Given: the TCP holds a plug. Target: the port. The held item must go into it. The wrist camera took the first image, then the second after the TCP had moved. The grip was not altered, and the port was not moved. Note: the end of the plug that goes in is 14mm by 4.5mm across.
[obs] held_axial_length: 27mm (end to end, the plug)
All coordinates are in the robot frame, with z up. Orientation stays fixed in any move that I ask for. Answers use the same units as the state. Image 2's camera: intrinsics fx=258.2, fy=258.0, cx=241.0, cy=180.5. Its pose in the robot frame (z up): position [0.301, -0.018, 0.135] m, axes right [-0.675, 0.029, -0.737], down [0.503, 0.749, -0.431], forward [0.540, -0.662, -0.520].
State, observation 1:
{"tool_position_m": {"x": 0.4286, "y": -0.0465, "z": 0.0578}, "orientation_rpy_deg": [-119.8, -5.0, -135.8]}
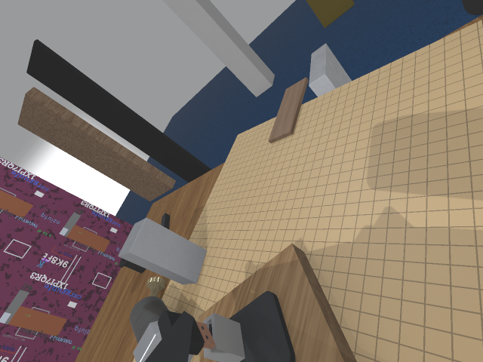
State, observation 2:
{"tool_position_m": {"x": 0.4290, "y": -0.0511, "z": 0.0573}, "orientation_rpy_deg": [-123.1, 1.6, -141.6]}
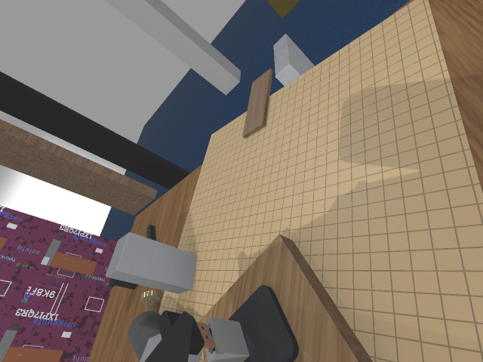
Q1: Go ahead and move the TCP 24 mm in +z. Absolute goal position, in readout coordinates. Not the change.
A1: {"x": 0.4290, "y": -0.0511, "z": 0.0813}
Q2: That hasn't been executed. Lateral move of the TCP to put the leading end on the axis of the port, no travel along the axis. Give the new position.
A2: {"x": 0.4287, "y": -0.0504, "z": 0.0573}
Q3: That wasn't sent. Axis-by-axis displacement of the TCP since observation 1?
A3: {"x": 0.0004, "y": -0.0046, "z": -0.0005}
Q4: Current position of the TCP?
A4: {"x": 0.4290, "y": -0.0511, "z": 0.0573}
